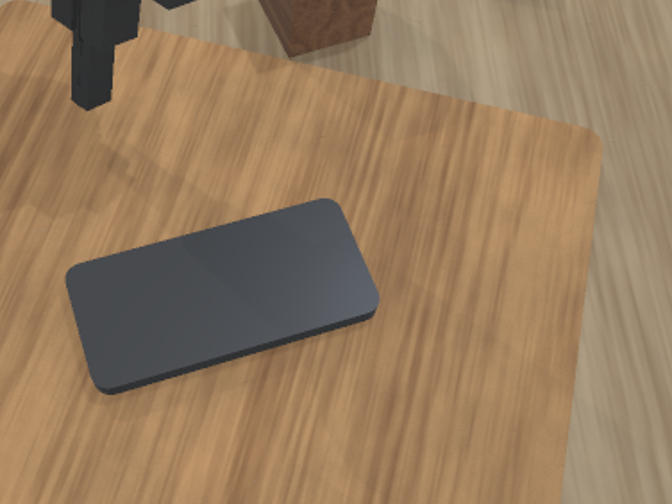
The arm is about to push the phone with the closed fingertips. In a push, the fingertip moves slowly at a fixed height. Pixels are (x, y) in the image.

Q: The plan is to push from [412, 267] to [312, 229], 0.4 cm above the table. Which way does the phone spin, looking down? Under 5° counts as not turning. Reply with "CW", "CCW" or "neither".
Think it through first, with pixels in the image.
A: In the image, it goes mostly left.
The center of mass is at [222, 292].
The push's line passes above the center of mass.
Pushing left, above the center of mass, turns it counterclockwise.
Answer: CCW
